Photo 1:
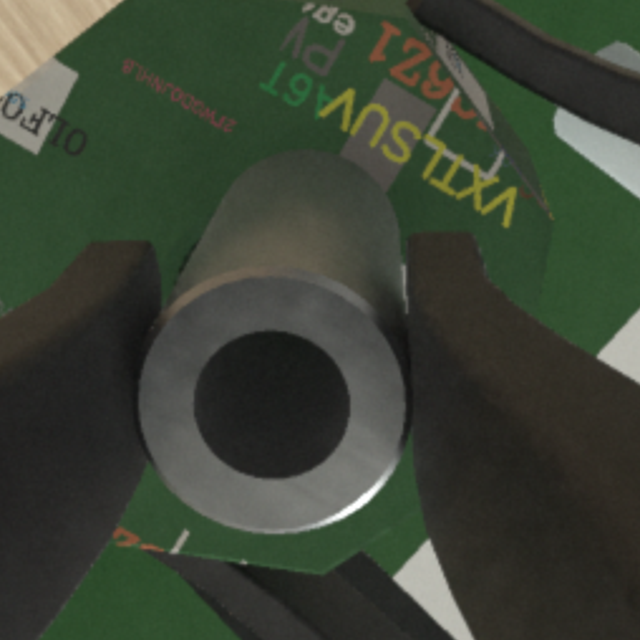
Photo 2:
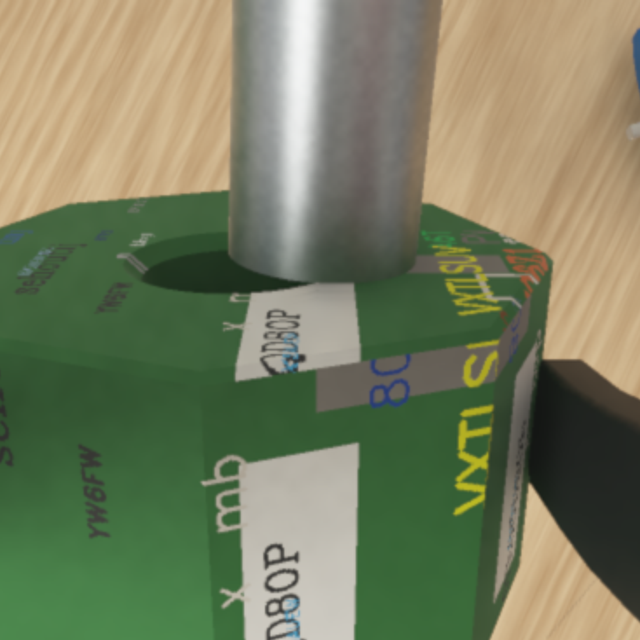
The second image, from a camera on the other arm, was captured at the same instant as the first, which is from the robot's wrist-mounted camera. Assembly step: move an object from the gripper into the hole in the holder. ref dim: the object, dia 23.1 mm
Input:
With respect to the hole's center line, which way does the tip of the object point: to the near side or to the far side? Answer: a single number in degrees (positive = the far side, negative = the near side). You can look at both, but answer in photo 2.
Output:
1

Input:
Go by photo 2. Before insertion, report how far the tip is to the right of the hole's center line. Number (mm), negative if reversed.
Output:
11

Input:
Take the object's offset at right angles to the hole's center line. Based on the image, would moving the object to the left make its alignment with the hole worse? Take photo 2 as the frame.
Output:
No

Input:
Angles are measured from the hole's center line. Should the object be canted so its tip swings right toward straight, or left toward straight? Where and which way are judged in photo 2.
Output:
Right

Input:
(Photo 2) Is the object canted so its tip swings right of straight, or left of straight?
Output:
Left
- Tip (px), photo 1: (306,242)
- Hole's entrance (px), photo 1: (263,309)
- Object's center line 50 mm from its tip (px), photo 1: (280,367)
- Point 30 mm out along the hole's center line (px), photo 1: (231,396)
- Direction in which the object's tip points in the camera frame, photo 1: [0.00, -0.26, 0.97]
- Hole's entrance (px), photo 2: (236,259)
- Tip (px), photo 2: (322,253)
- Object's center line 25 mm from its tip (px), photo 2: (335,35)
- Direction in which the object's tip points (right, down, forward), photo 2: [-0.05, 0.90, 0.44]
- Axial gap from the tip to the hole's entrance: 1 mm
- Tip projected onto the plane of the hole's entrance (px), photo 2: (322,260)
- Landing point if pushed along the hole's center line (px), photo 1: (307,240)
